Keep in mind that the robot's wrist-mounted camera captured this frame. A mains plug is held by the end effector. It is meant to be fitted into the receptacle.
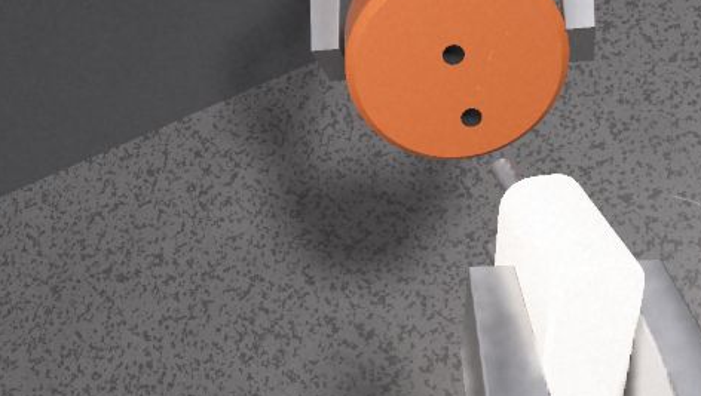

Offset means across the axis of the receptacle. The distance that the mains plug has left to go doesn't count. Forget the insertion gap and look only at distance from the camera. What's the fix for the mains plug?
Move it away from the camera.
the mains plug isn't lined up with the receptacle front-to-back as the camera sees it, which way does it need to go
back, away from the camera
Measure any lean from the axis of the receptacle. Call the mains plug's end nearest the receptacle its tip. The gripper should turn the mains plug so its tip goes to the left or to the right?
So the tip goes to the right.
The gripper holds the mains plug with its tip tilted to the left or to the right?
The tip is tilted to the left.
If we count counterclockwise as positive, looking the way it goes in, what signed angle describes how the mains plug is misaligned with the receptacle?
-17°
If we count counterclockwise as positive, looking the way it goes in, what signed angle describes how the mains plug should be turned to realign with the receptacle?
17°
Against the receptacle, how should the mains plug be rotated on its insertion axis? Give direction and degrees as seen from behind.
Anticlockwise 17°
